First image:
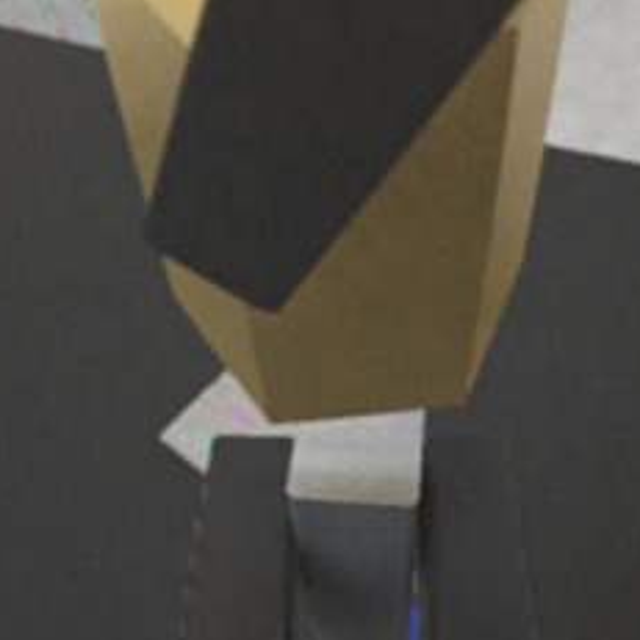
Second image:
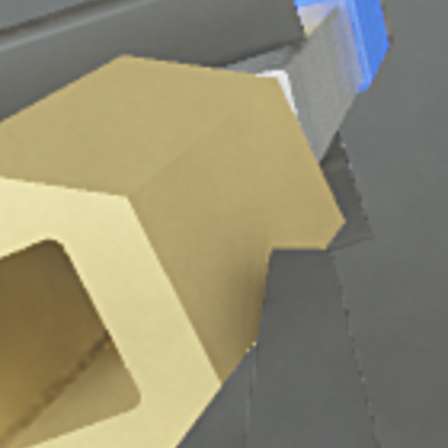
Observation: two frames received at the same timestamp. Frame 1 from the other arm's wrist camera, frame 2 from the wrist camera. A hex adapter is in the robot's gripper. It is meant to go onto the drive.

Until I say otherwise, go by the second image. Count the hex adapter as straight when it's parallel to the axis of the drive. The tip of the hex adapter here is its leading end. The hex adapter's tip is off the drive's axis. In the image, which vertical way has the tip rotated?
Up

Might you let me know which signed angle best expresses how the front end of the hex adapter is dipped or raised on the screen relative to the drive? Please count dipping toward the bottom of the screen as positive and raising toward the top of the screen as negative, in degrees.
-3°

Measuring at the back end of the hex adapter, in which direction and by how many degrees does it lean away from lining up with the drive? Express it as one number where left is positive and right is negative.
+7°

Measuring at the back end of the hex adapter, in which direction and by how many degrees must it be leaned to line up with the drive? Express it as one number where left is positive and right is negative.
-7°

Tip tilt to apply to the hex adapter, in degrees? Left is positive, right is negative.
+7°

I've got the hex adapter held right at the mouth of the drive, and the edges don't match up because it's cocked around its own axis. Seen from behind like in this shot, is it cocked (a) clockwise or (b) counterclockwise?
b
